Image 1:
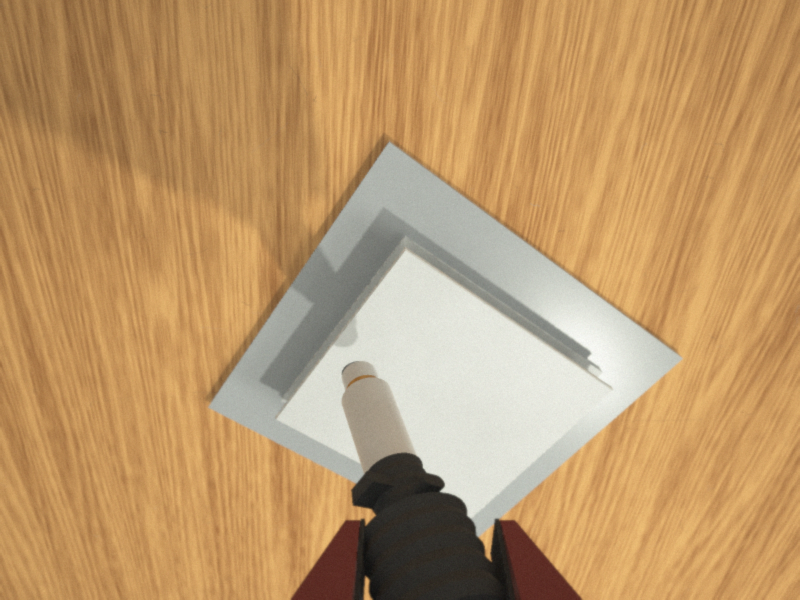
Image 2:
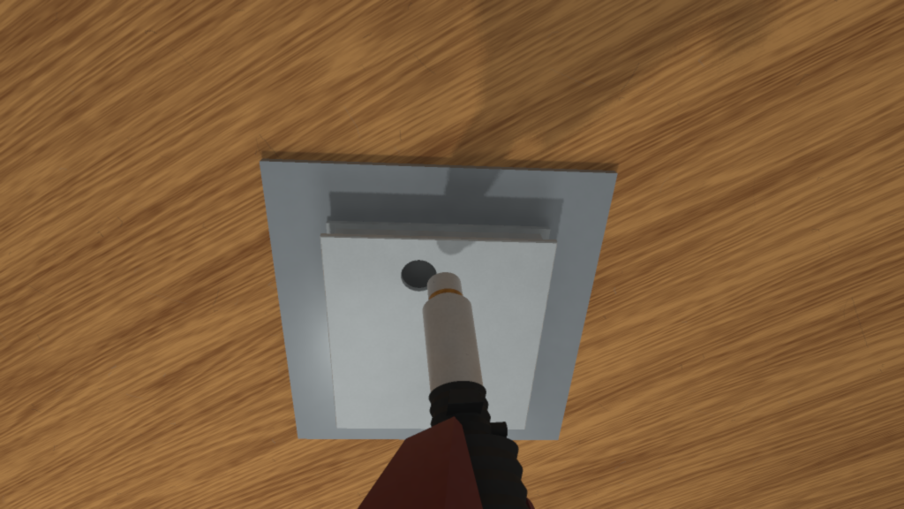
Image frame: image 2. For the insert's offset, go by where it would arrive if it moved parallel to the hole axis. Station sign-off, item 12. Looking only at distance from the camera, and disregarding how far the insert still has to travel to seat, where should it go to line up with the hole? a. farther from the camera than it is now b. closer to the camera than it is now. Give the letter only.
a
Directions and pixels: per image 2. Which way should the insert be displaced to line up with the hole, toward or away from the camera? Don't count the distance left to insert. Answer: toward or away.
away
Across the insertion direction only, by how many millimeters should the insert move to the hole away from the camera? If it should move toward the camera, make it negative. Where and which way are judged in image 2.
+4.3 mm
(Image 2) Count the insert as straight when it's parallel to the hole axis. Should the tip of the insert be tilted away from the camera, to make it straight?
Yes
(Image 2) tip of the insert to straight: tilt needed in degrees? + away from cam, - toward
+18.2°
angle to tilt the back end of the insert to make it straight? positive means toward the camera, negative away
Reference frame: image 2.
+18.2°
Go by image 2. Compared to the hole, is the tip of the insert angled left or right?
Left.
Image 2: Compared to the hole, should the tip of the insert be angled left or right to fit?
Right.
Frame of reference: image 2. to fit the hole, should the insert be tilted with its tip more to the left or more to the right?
right
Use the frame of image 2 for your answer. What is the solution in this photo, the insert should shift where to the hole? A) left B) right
A
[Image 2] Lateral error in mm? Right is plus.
8.4 mm
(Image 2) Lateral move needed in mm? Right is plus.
-8.4 mm
